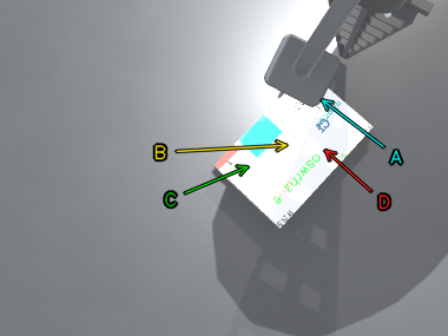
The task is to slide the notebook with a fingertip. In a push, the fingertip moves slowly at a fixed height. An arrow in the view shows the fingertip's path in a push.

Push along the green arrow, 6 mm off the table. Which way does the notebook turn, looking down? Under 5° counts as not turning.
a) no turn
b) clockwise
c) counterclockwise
a
